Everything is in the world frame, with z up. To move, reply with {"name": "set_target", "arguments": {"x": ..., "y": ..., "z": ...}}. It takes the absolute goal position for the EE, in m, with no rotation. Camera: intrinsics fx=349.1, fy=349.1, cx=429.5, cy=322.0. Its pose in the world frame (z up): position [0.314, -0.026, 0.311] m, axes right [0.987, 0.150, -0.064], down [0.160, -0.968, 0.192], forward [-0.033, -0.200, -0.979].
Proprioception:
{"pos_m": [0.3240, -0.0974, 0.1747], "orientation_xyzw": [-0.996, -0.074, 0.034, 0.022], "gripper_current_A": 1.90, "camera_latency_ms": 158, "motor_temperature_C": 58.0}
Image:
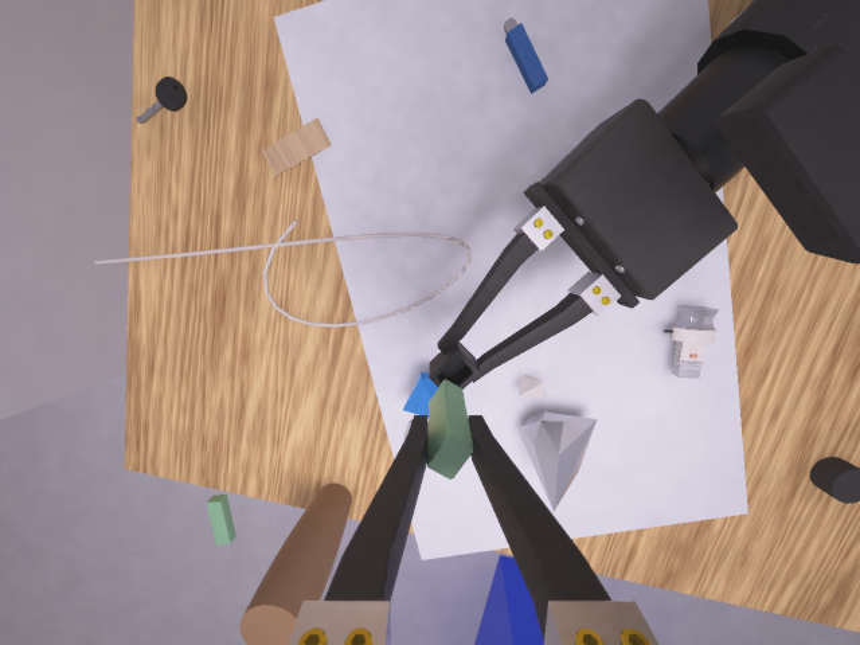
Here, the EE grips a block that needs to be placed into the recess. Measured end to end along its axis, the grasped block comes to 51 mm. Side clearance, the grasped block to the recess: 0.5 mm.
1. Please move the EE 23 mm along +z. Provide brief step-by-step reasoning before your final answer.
Now at [0.3240, -0.0974, 0.1747]
Move by [0.0000, 0.0000, 0.0230]
x: 0.3240 + 0.0000 = 0.3240
y: -0.0974 + 0.0000 = -0.0974
z: 0.1747 + 0.0230 = 0.1977
So: {"name": "set_target", "arguments": {"x": 0.3240, "y": -0.0974, "z": 0.1977}}
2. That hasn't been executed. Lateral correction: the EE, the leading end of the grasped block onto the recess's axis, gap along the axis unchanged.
{"name": "set_target", "arguments": {"x": 0.3297, "y": -0.0943, "z": 0.1744}}
